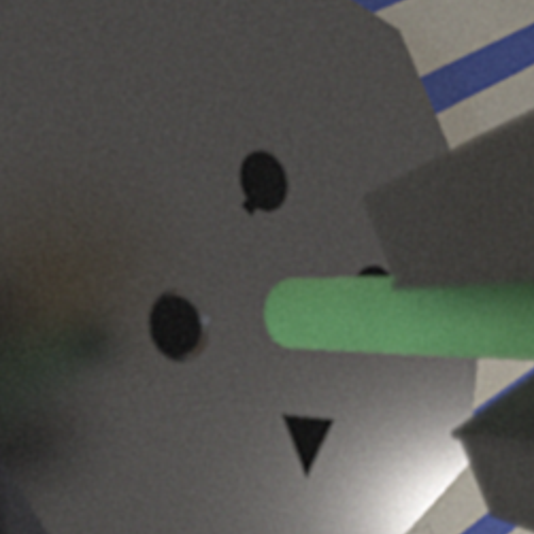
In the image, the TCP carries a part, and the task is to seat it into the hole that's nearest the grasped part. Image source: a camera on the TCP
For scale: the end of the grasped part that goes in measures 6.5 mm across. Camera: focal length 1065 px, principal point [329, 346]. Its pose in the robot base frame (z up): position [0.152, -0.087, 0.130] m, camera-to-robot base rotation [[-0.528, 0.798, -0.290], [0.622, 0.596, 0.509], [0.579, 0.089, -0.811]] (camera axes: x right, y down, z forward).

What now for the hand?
Swing the part's rear end 6 degrees toward the top of the picture and 2 degrees further from the camera, pivoting on its tip. Move the part 1 mm toward the top of the picture. Then slide it straight in.
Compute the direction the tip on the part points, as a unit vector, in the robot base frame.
[0.10, -0.05, -0.99]
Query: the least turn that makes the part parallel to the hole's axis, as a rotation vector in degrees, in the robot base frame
[3, -6, 1]
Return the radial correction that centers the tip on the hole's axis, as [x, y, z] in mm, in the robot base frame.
[-0.1, -0.6, 0.0]
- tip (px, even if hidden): [289, 313]
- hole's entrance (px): [180, 325]
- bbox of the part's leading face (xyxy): [265, 283, 311, 342]
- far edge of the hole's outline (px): [204, 321]
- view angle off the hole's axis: 35 degrees
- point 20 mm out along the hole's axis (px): [301, 305]
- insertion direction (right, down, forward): [-0.67, 0.08, 0.73]
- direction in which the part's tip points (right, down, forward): [-0.66, -0.04, 0.75]
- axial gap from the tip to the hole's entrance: 18 mm
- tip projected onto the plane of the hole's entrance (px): [183, 329]
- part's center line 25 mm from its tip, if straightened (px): [495, 281]
